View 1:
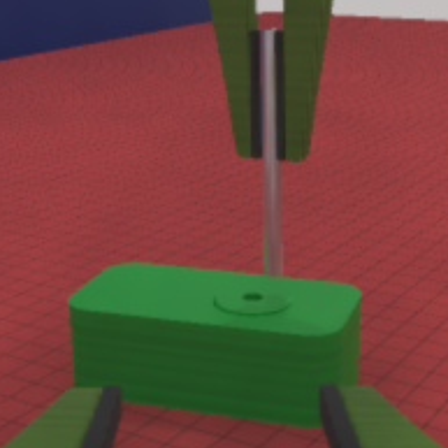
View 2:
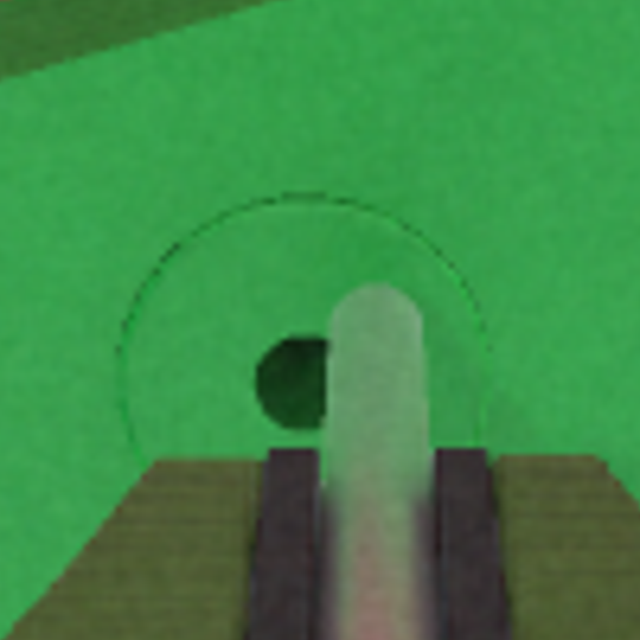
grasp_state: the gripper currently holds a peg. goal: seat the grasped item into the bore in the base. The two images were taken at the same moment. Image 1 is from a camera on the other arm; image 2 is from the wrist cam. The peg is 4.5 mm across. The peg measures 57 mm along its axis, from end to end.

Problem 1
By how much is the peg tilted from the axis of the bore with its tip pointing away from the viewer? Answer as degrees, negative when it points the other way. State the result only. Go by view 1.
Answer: -4
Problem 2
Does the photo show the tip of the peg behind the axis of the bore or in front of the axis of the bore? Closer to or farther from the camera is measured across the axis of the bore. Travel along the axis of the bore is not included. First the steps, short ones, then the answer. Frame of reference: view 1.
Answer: View 1: tip at [273, 274], bore at [252, 297]
View 2: tip at [376, 329], bore at [304, 383]
Let g be the gap along the axis, d the offset away from view 1's camera, and s the offset to the right in view 1
s ≈ 5.1 mm
In view 1 it looks 5.4 mm out along the axis: 0.93 g + 0.36 d = 5.4
In view 2 it looks -2.2 mm out along the axis: 0.31 g - 0.85 d - 0.43 s = -2.2
Solving: g = 5.1 mm, d = 1.9 mm
Final answer: behind
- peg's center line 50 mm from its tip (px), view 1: [270, 63]
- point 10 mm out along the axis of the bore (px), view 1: [252, 257]
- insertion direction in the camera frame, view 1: [0.01, 0.94, 0.34]
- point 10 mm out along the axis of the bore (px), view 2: [312, 448]
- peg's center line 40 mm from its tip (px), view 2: [377, 597]
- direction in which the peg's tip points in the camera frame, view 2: [-0.01, -0.17, 0.98]
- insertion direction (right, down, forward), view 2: [-0.07, -0.22, 0.97]
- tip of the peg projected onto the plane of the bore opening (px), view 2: [370, 300]
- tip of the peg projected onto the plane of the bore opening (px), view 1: [273, 294]
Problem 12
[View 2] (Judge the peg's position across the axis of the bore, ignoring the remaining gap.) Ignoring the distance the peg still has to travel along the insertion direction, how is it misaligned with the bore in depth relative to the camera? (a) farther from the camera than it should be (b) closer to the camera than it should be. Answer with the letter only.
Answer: b
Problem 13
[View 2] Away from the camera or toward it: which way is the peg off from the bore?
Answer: toward
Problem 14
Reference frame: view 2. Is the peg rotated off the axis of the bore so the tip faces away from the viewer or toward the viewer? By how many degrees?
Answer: away, 3 degrees
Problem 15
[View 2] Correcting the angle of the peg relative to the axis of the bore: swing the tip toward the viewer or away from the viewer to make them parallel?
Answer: toward
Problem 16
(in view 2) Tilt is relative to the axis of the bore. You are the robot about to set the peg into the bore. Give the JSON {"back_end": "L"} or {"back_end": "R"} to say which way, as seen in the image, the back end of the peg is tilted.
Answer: {"back_end": "L"}
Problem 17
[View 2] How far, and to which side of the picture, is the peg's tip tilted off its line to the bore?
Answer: 3° to the right
